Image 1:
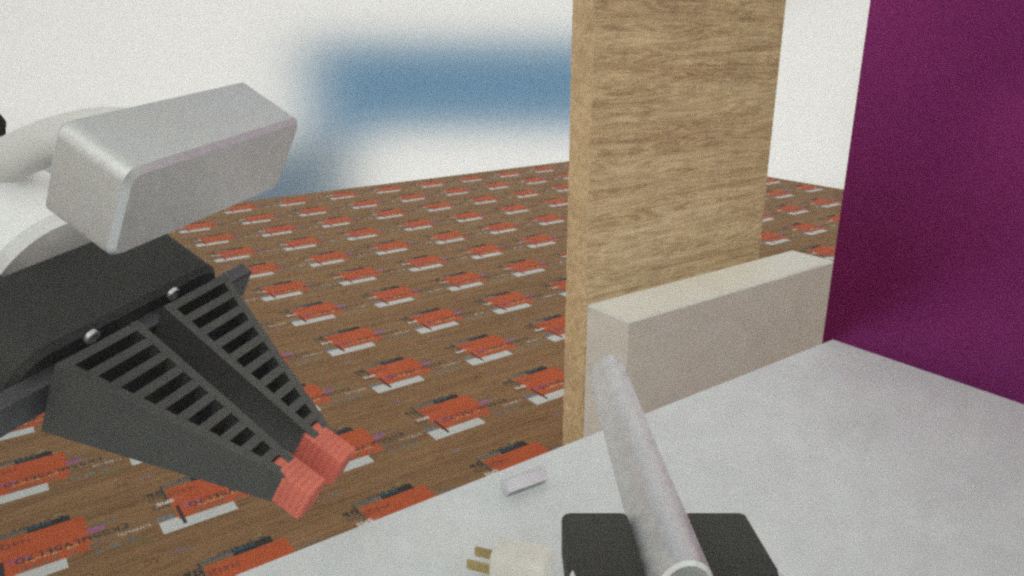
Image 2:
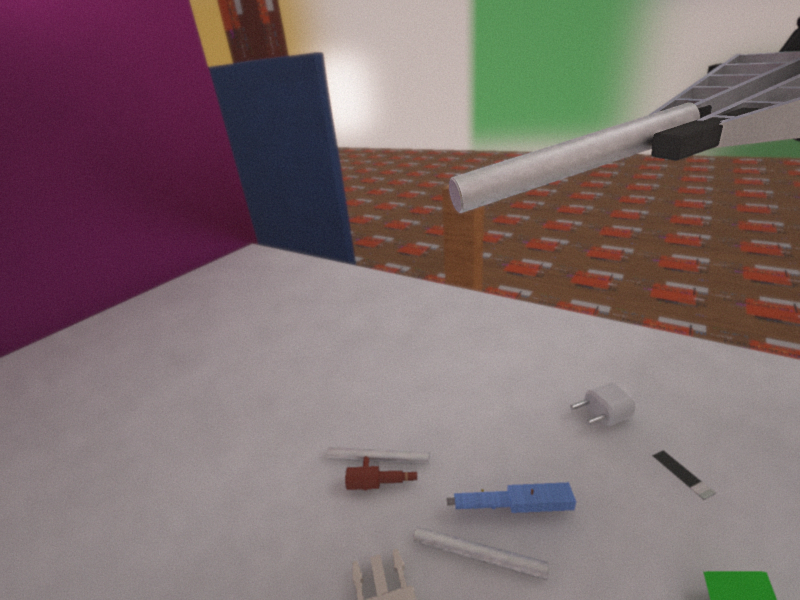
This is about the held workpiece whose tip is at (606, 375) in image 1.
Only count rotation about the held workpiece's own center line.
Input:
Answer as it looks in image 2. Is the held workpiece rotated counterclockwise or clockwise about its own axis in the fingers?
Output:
counterclockwise
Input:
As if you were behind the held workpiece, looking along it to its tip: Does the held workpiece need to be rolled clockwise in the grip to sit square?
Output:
no
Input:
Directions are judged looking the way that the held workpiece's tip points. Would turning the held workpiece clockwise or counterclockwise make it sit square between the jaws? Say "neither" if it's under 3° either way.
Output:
counterclockwise
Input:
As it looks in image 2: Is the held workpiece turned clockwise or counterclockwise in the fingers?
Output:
counterclockwise
